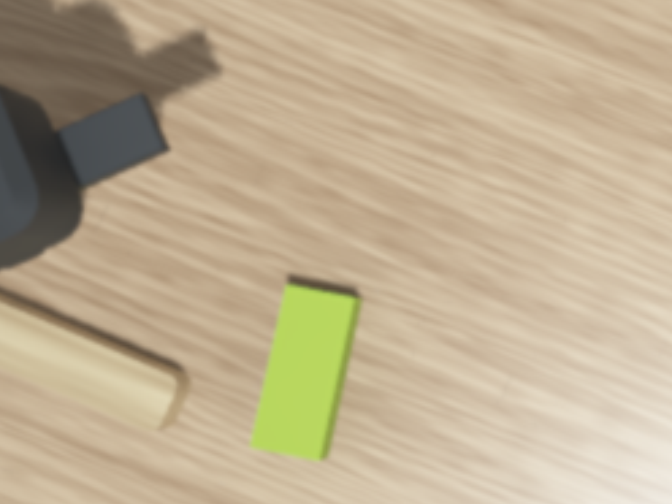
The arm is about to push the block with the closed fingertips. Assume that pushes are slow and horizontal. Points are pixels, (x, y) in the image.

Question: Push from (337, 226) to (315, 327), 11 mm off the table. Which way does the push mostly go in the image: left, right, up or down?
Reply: down

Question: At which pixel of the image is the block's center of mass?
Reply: (307, 371)

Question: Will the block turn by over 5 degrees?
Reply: No
